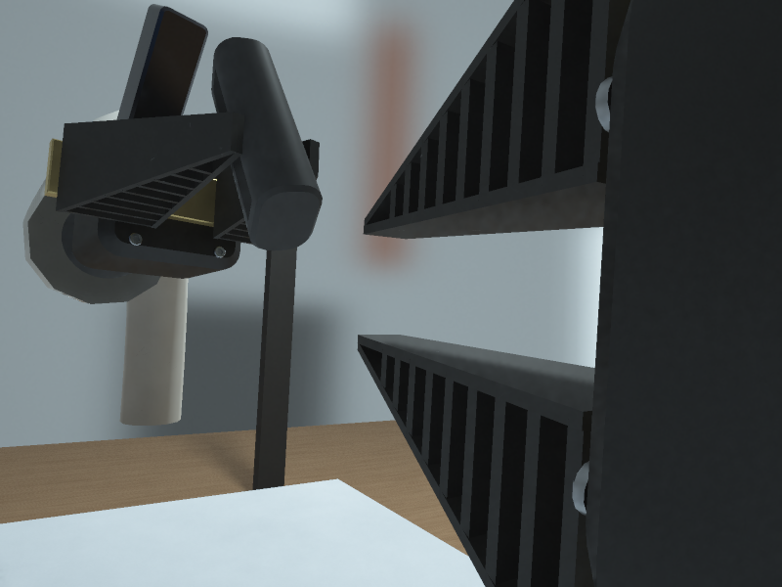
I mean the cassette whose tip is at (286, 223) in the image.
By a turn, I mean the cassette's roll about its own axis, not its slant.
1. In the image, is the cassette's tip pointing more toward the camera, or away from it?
toward
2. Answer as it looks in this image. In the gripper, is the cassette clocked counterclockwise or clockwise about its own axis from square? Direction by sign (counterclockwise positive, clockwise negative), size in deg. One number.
19
